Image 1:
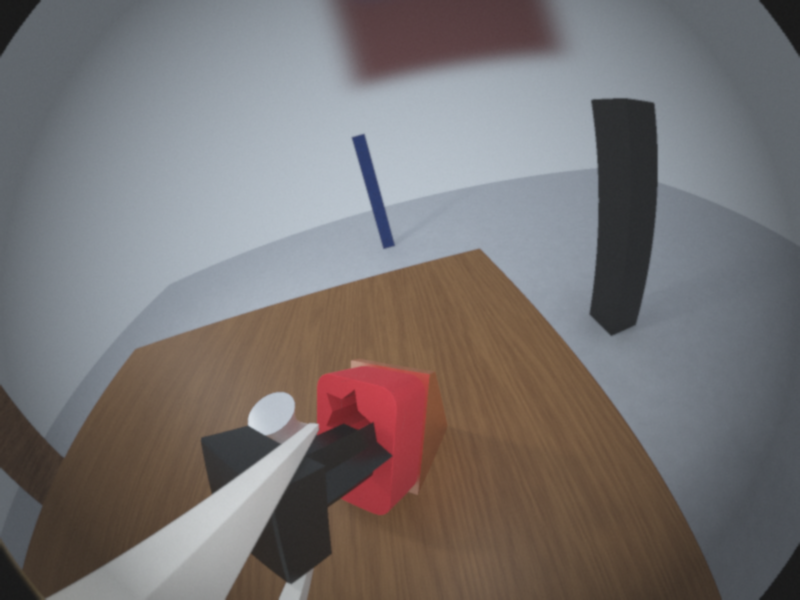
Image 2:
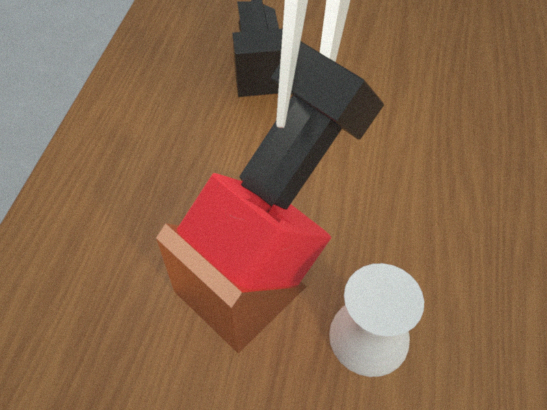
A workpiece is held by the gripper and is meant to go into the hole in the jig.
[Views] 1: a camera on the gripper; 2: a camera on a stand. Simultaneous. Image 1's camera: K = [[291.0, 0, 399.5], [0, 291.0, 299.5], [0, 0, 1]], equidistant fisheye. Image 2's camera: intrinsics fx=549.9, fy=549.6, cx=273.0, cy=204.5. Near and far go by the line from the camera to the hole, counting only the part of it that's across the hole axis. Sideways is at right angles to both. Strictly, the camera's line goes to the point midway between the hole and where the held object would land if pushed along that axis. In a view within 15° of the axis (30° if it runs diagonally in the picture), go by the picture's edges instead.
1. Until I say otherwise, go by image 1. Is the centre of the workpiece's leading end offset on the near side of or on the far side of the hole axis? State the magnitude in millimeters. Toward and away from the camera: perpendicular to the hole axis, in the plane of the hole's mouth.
near side, 3 mm
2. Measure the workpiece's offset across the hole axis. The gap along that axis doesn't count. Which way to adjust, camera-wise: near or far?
Far.
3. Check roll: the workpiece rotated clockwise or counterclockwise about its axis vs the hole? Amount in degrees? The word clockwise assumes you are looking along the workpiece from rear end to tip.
counterclockwise, 1°
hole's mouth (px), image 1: [345, 416]
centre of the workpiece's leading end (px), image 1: [365, 446]
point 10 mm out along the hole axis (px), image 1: [335, 420]
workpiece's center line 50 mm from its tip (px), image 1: [306, 480]
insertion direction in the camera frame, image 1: [0.47, 0.05, 0.88]
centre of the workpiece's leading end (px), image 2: [260, 194]
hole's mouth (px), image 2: [267, 208]
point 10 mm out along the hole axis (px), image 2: [276, 194]
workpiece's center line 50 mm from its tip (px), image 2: [305, 128]
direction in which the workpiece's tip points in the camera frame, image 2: [-0.55, 0.82, 0.16]
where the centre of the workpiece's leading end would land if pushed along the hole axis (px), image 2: [259, 196]
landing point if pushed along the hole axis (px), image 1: [366, 445]
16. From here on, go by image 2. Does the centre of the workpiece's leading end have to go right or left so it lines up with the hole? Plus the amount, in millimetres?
right, 8 mm
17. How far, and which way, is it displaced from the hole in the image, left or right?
8 mm left
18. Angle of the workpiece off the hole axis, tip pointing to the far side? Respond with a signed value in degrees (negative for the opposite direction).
0
